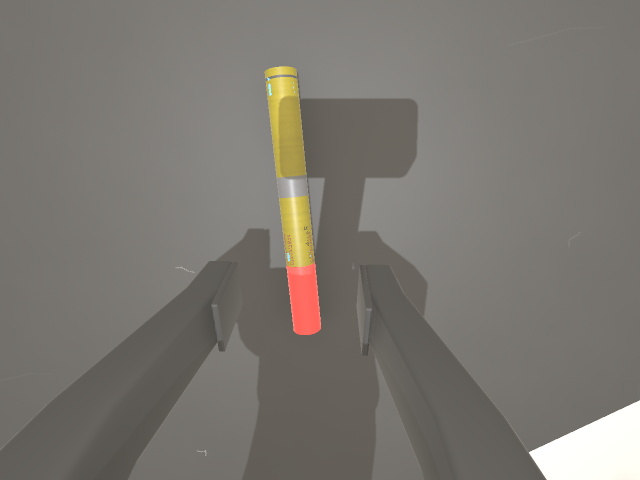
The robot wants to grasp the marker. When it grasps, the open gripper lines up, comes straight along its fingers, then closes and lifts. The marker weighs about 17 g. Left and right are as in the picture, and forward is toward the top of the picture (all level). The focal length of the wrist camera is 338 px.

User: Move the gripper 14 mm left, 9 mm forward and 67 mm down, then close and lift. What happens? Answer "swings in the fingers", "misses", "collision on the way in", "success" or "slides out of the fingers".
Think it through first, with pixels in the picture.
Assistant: Open fingertips: [246, 227] and [323, 228]
Their height above the table: 6 mm
Way in: clear.
The fingers overlap it by 13 mm from their tips.
Width at the pads: 15 mm
Once gripped, the pads press on it head-on.
Weight: about 17 g
Center of mass: [295, 210]
The pads can hold that.
Answer: success
